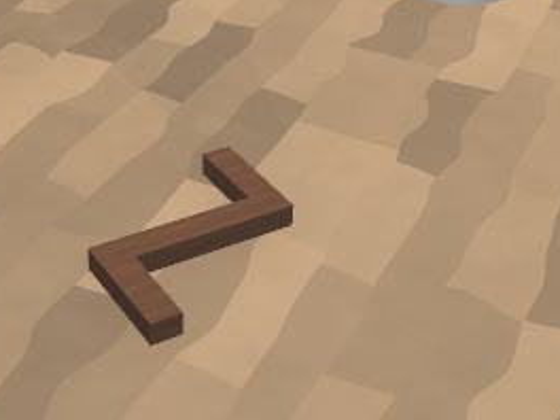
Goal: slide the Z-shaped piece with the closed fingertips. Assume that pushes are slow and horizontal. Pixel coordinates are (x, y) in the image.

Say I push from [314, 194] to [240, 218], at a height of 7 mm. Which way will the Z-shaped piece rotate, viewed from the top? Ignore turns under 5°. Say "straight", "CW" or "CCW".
straight
